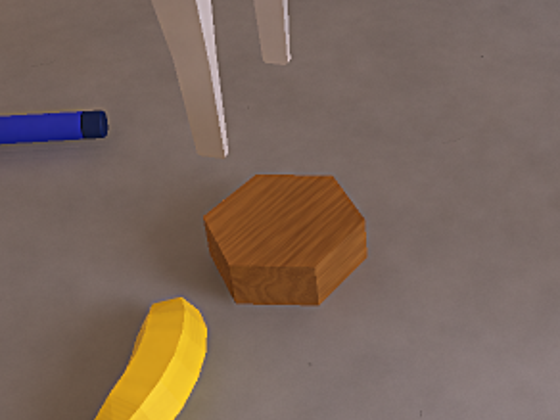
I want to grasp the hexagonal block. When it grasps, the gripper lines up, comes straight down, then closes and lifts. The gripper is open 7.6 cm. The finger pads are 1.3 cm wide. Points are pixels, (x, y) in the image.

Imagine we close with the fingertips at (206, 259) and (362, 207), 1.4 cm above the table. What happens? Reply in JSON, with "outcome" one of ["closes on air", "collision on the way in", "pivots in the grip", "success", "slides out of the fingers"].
{"outcome": "success"}
